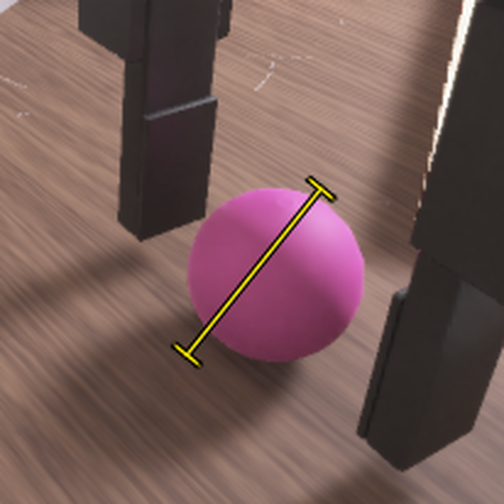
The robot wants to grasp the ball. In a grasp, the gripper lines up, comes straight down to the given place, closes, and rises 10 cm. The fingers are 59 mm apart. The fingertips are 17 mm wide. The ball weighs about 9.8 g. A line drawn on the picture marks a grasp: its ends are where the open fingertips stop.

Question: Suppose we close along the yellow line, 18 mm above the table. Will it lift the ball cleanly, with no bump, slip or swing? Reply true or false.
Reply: true
